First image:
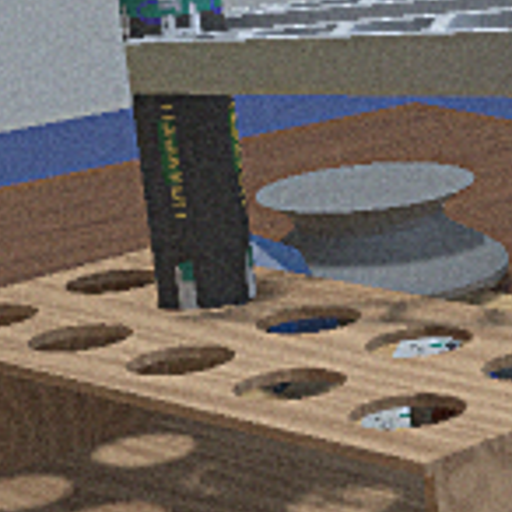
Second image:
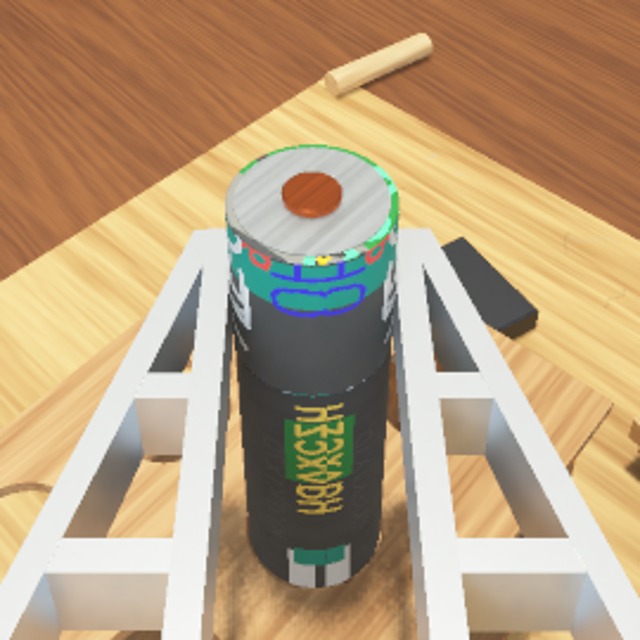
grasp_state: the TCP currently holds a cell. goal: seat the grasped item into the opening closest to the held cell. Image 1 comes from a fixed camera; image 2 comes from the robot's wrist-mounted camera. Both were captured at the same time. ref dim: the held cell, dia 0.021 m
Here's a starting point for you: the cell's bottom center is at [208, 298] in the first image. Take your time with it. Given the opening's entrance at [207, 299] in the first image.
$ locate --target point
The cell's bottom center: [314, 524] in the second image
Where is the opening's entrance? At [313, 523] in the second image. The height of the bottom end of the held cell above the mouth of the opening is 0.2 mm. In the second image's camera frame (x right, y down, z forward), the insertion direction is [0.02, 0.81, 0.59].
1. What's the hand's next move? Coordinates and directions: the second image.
It's lined up and straight, so push it straight in.
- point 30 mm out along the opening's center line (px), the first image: [190, 162]
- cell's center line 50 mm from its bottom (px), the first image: [178, 66]
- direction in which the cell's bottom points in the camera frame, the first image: [0.07, 0.95, 0.31]
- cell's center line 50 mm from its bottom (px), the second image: [312, 311]
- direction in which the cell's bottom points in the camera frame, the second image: [0.02, 0.81, 0.59]
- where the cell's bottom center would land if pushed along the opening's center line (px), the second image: [314, 524]
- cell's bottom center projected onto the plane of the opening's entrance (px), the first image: [208, 299]
